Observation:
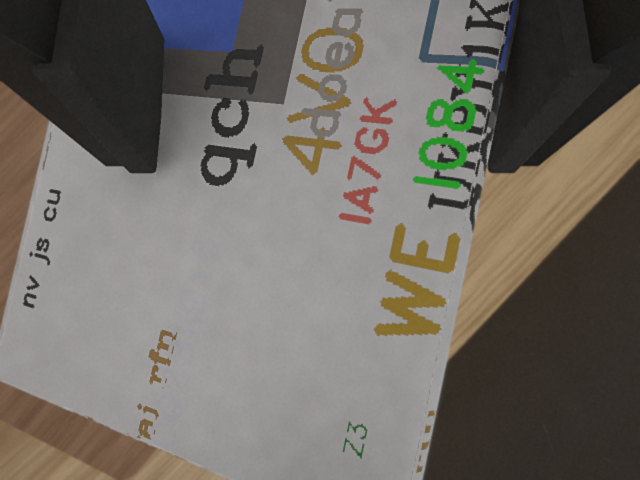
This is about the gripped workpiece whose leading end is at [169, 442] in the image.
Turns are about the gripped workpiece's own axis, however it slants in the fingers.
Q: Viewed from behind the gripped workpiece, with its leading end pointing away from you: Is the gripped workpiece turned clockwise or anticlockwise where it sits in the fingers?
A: Clockwise
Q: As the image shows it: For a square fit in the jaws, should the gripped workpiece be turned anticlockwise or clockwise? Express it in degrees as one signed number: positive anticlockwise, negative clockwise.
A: 21
